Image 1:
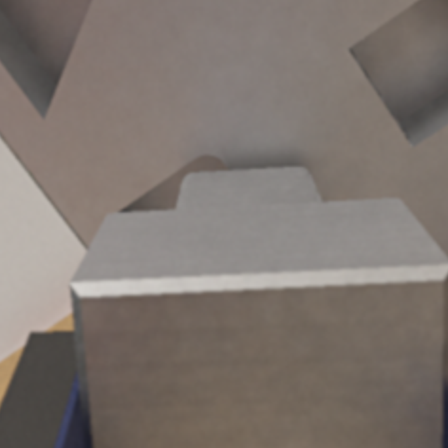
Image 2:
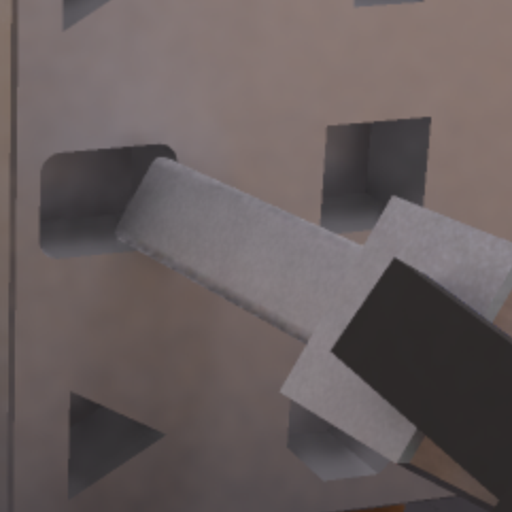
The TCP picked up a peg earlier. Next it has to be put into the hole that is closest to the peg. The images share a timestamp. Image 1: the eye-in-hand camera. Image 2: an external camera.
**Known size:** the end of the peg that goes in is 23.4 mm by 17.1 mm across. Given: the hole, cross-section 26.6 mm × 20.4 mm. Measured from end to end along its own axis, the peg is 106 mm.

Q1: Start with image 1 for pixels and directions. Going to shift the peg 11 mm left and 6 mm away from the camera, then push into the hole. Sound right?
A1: No. Tilt the peg's rear end 5° away from the camera, pivoting on its tip. Roll it 32° counterclockwise, as seen from its rear end. Then make that move, and slide it straight in.
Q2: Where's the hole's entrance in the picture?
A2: (185, 229)
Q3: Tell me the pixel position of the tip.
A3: (247, 216)
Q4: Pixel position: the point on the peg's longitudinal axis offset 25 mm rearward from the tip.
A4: (250, 247)
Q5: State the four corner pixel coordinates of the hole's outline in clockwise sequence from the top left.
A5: (98, 225), (212, 146), (273, 233), (160, 306)
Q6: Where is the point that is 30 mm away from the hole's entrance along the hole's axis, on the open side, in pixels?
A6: (171, 282)
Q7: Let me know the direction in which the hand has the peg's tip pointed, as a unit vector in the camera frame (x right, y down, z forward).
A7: [0.07, -0.29, 0.95]
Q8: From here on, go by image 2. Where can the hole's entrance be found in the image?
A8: (108, 201)
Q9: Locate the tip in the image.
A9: (183, 221)
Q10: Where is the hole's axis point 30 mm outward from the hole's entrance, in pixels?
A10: (170, 250)
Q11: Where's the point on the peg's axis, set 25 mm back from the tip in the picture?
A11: (250, 255)
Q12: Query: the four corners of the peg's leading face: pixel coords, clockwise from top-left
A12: (157, 152), (253, 206), (207, 287), (111, 235)
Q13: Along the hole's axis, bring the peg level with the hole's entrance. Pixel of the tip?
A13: (170, 211)
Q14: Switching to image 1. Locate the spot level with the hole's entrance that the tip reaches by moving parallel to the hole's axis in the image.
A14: (248, 206)
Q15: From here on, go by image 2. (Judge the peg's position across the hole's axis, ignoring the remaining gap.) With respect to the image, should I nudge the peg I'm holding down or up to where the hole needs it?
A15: up
